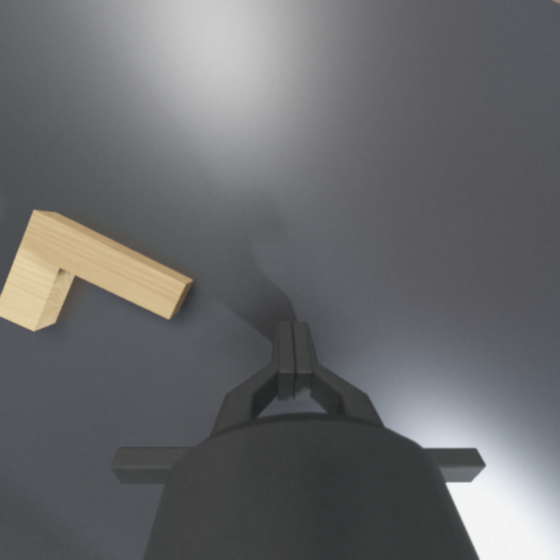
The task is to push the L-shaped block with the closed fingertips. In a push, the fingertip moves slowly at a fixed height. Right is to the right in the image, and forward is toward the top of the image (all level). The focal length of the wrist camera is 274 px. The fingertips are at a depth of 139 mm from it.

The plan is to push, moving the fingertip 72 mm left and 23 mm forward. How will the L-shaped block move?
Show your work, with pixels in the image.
The push goes from [291, 335] to [144, 290].
In the image, it goes mostly left.
The center of mass is at [88, 272].
The push's line passes through the center of mass.
Pushing left, through the center of mass, slides it with almost no turn.
Answer: It slides along with almost no turn.
